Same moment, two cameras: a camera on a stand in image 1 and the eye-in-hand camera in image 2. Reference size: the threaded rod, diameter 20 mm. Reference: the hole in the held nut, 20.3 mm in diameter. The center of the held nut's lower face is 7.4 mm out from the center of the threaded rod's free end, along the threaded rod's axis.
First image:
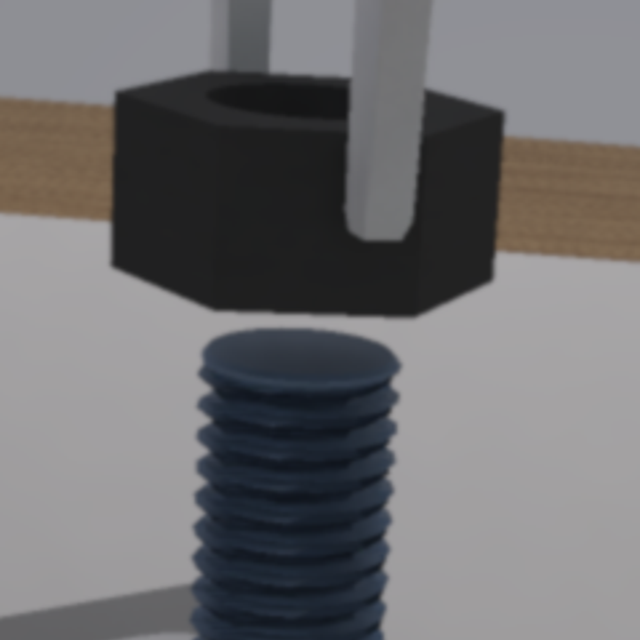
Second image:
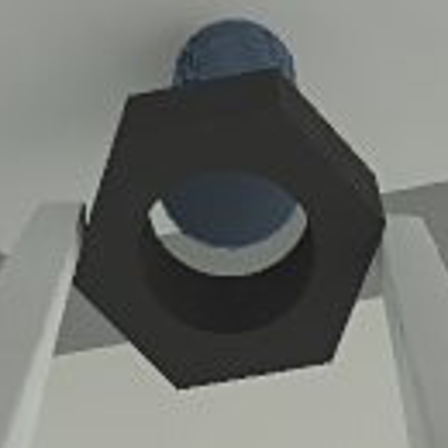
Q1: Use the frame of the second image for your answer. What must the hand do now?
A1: It's lined up and straight, so push it straight on.
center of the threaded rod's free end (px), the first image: (301, 350)
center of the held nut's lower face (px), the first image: (304, 276)
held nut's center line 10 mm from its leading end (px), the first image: (308, 173)
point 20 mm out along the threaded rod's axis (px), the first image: (310, 147)
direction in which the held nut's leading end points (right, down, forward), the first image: [-0.08, 0.95, 0.29]
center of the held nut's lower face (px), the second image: (229, 201)
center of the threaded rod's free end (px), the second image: (230, 181)
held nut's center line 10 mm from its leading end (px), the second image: (227, 231)
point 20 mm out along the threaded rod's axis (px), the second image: (227, 240)
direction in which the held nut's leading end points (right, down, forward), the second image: [0.01, -0.36, 0.93]
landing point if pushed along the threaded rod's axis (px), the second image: (229, 181)
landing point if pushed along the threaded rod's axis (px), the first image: (300, 350)
